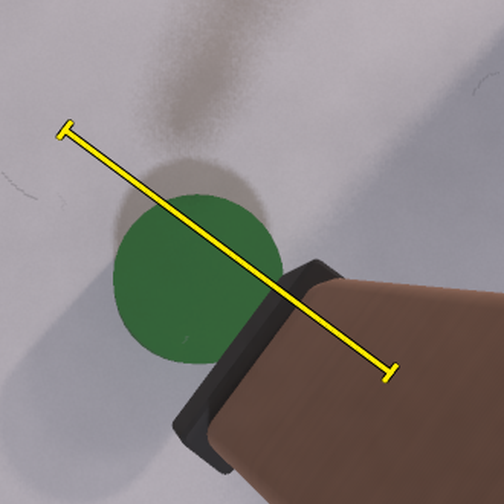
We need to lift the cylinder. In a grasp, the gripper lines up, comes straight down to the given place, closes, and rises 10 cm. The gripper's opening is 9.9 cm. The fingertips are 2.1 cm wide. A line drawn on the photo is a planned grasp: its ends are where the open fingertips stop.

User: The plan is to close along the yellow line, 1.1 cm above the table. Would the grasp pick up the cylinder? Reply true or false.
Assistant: true
